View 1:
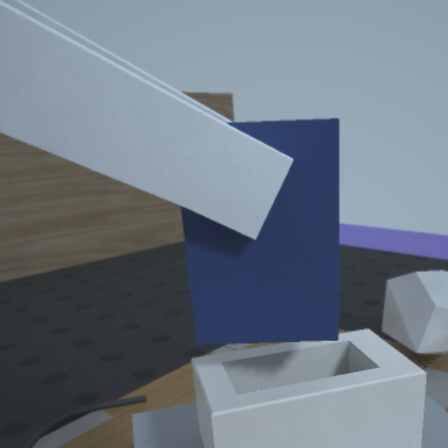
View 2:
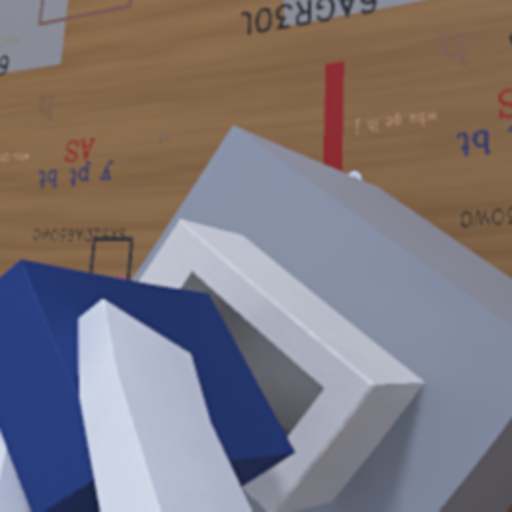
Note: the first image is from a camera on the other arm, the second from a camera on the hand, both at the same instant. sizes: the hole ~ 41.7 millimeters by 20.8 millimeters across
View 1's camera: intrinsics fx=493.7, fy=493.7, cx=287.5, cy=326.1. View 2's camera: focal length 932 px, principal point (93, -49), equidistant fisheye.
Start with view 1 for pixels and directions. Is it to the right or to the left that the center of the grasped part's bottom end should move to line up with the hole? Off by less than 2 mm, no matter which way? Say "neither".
Right

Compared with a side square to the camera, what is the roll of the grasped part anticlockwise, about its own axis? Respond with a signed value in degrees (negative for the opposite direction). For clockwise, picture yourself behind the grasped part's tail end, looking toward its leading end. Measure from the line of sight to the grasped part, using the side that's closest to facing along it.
-3

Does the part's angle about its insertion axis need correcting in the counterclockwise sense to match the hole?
Yes.

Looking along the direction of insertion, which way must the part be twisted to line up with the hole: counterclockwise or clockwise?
counterclockwise
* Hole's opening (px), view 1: (298, 364)
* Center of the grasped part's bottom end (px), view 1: (268, 331)
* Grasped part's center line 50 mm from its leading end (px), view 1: (258, 140)
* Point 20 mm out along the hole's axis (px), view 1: (296, 299)
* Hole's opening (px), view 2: (227, 365)
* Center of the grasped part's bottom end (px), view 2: (220, 393)
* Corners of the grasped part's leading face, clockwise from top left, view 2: (151, 338), (209, 293), (296, 452), (229, 494)
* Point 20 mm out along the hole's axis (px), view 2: (171, 362)
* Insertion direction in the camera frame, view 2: [0.64, 0.37, 0.67]
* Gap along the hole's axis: 11.6 mm
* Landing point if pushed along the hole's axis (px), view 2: (250, 393)
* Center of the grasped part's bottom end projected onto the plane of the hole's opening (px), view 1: (271, 368)
